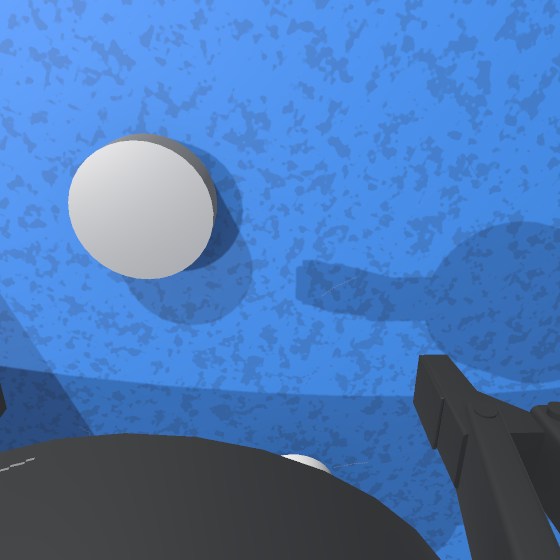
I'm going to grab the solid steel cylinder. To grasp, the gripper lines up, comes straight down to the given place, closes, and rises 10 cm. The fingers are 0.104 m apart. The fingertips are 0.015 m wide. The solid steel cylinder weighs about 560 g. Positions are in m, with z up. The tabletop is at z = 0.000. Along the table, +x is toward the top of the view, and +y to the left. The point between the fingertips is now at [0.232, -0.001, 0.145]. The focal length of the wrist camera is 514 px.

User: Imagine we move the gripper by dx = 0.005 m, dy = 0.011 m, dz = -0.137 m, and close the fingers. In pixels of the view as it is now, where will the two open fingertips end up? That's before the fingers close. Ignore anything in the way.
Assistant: [107, 209] and [320, 208]

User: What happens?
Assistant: A finger hits the solid steel cylinder on the way in.

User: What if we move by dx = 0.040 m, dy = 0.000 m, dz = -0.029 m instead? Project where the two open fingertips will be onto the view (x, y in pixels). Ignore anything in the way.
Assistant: [19, 198] and [402, 196]

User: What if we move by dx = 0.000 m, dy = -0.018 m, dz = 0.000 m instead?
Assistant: [74, 383] and [485, 378]

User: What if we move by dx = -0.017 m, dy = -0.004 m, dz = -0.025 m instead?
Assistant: [65, 383] and [402, 379]
